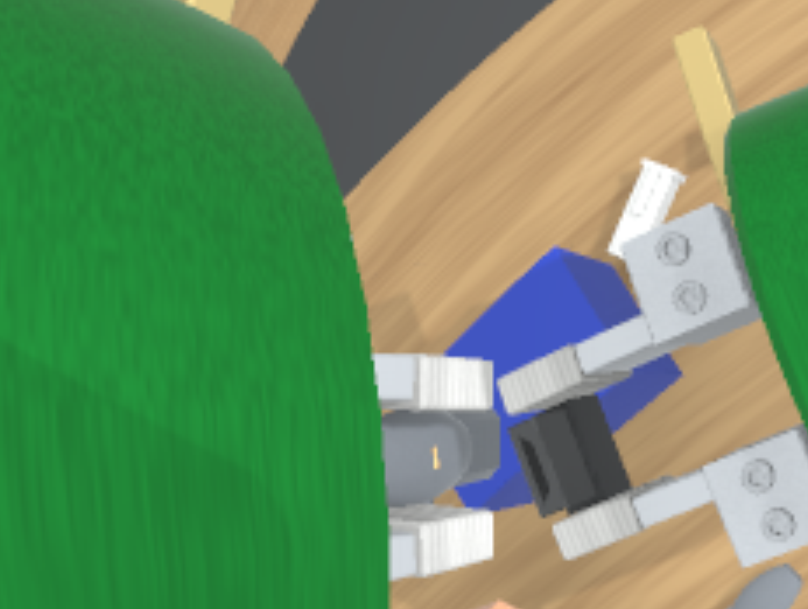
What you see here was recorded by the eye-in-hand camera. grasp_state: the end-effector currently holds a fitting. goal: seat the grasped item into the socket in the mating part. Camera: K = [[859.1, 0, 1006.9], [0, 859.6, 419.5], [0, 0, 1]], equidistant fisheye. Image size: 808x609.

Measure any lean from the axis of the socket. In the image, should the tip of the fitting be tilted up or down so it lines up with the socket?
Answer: up
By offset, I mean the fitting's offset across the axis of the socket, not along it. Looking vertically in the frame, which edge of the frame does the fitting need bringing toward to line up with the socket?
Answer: The bottom edge
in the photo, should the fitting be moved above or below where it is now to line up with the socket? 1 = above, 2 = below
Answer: 2
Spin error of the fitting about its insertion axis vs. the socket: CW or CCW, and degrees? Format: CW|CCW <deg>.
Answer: CW 24
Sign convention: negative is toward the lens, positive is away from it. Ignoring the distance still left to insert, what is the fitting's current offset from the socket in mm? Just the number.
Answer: 1.3
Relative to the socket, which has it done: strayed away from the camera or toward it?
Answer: away
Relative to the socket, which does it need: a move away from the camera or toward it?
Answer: toward
